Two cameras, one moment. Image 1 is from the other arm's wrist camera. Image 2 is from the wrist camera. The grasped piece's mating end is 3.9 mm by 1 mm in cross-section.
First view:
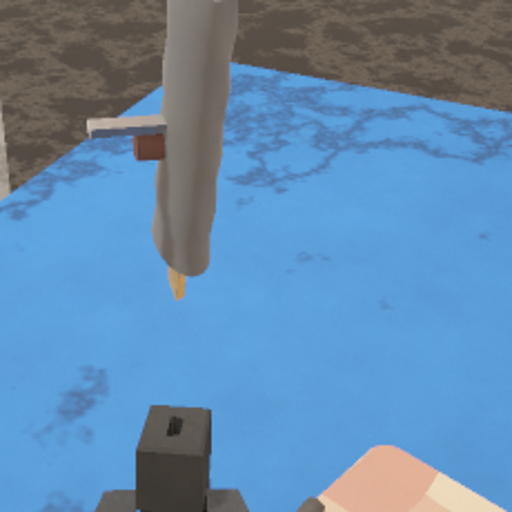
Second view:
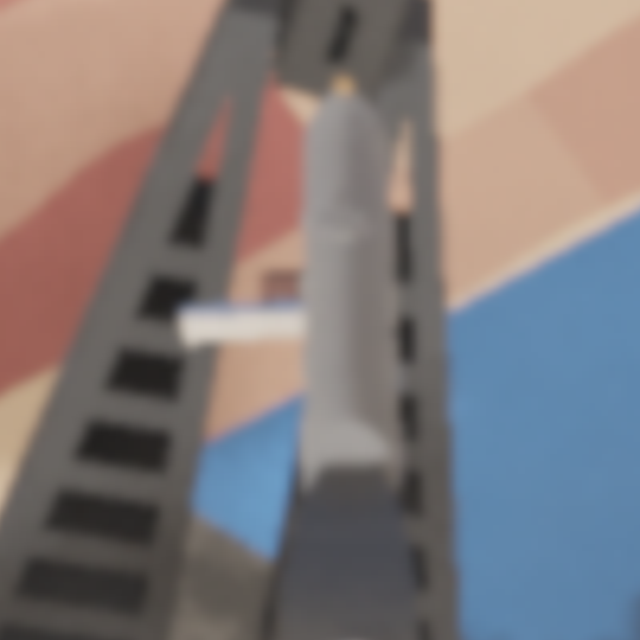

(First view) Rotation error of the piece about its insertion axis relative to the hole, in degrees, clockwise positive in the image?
-22
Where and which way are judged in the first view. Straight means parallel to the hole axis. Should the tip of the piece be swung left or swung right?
It should be swung right.
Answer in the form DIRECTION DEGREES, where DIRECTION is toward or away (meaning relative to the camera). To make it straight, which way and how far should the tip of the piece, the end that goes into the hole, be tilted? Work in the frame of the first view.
toward 21
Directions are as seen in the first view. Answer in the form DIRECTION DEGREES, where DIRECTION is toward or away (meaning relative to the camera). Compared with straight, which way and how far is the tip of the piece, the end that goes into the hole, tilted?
away 21
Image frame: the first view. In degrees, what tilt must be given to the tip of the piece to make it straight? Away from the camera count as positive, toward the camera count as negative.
-21°
